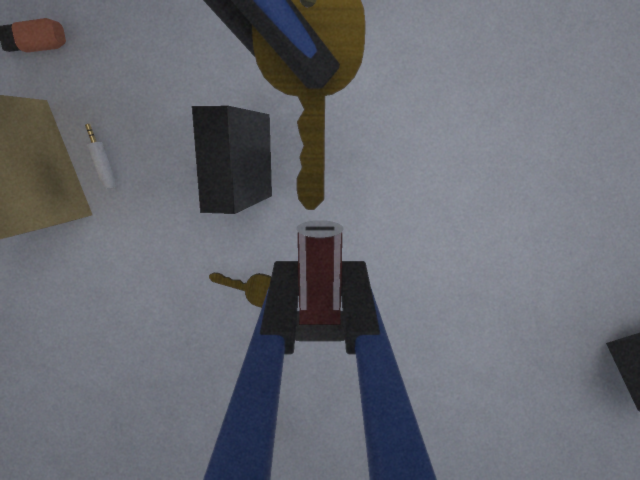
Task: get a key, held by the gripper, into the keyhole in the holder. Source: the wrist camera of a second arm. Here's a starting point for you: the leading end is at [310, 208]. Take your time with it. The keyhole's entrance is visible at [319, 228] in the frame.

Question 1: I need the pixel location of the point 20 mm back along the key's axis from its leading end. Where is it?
[310, 136]

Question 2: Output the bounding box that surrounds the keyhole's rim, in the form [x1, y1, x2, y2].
[305, 226, 334, 230]

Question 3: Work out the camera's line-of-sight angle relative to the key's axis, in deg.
68

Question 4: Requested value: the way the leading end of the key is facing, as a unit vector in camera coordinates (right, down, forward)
[0.00, 0.90, 0.44]

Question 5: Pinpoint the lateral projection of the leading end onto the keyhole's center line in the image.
[319, 207]

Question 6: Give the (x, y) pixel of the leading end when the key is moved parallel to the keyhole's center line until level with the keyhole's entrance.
[310, 228]

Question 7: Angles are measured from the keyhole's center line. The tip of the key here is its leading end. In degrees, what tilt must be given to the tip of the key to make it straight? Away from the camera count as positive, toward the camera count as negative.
-4°

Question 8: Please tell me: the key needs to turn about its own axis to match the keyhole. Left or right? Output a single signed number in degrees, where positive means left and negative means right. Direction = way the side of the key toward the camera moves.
-3

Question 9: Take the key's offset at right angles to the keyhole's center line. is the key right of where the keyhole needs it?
no

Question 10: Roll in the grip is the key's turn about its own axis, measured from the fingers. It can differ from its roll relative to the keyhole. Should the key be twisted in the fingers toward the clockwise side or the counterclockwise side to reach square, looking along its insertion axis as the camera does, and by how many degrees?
the counterclockwise side, 28 degrees
